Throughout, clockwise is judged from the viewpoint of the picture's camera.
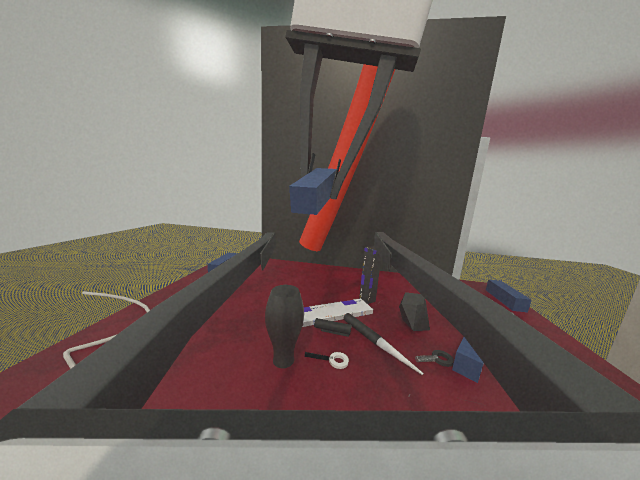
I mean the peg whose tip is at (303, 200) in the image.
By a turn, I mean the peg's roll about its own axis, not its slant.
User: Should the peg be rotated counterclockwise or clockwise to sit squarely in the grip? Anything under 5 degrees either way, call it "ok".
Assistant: clockwise

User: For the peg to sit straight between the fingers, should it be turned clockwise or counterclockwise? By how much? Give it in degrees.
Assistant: clockwise, 10 degrees
